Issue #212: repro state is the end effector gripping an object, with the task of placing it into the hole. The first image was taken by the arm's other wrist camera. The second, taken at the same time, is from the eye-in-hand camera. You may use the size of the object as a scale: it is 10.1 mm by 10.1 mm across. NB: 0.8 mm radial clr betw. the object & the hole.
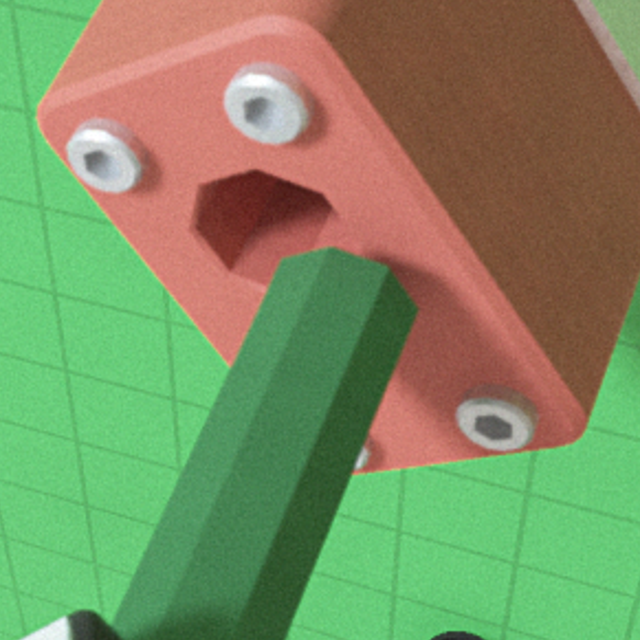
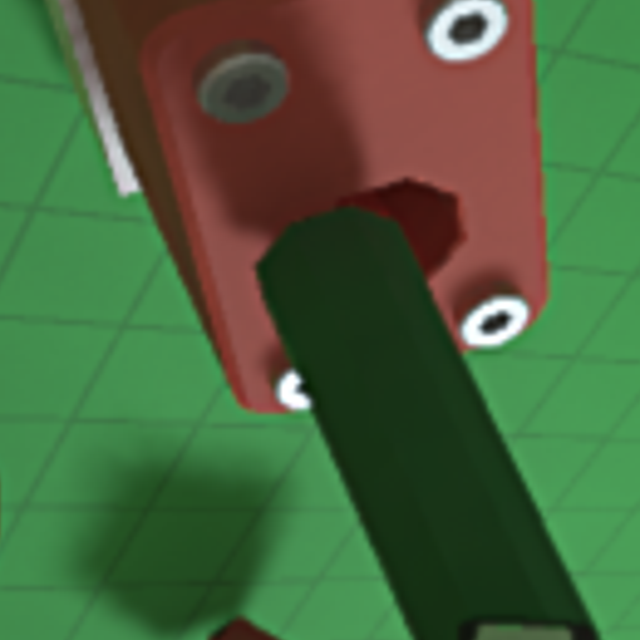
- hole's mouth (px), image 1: (273, 237)
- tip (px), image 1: (346, 296)
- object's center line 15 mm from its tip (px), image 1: (276, 456)
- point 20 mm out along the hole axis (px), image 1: (170, 446)
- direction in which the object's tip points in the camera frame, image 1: [0.41, -0.76, 0.50]
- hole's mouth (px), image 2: (384, 243)
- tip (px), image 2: (326, 255)
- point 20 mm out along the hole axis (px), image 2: (492, 454)
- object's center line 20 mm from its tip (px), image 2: (430, 478)
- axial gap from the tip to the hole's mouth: 2.9 mm
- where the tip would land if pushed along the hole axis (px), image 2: (312, 225)
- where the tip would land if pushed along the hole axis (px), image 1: (359, 266)

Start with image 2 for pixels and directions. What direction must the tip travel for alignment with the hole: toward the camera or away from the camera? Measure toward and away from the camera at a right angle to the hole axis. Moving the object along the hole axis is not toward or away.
away

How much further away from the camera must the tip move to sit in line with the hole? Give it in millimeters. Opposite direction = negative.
5.1

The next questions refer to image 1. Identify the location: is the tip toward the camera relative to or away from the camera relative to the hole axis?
toward

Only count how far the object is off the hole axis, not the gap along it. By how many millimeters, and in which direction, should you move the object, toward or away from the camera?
0.9 mm away from the camera
